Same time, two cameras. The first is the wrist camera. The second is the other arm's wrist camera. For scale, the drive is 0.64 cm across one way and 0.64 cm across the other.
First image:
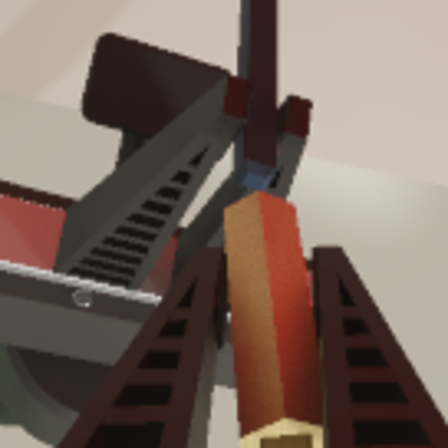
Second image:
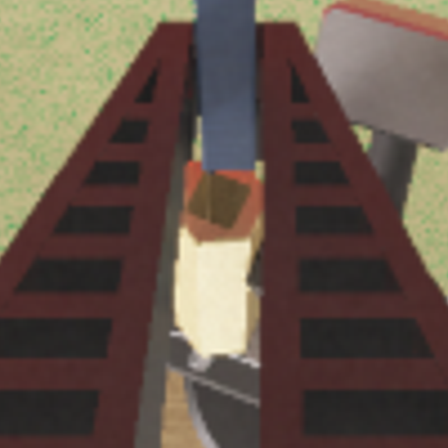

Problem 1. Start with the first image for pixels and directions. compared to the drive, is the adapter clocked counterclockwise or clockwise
counterclockwise

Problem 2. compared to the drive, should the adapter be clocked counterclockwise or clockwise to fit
clockwise

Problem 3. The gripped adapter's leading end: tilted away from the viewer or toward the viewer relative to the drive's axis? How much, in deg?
away, 10.4°

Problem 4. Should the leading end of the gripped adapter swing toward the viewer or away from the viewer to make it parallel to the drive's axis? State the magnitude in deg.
toward, 10.4°

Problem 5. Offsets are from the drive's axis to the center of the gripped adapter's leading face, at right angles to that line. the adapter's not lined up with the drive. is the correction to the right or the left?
to the left

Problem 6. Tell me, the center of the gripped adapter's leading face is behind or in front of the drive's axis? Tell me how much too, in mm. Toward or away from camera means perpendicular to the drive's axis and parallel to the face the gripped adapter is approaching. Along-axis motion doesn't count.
behind, 0.6 mm

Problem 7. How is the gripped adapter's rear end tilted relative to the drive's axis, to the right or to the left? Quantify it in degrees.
right, 5.0°

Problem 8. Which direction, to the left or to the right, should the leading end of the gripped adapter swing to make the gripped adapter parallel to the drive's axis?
right
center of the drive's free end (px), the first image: [254, 181]
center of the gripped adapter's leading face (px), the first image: [260, 221]
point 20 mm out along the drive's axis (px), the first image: [251, 275]
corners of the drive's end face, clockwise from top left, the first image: [245, 168], [273, 176], [261, 194], [234, 186]
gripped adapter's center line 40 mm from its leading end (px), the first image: [282, 413]
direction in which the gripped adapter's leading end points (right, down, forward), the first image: [-0.10, -0.71, 0.70]
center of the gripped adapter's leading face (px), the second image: [218, 199]
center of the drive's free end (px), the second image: [228, 157]
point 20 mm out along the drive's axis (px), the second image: [230, 249]
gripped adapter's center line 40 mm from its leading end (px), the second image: [219, 305]
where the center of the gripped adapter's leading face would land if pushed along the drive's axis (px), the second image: [217, 158]
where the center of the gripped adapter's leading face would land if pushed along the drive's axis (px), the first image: [261, 184]

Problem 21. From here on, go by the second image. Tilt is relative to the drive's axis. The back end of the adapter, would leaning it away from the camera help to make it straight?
No

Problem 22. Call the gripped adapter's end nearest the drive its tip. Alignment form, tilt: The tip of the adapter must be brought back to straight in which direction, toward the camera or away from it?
The tip must be brought back 11.5° away from the camera.
